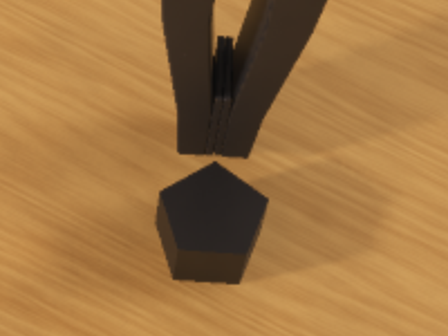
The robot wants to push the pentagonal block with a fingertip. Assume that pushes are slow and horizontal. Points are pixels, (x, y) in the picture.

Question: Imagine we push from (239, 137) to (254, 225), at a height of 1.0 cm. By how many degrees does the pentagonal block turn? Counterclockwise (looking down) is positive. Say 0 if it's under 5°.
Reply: -25
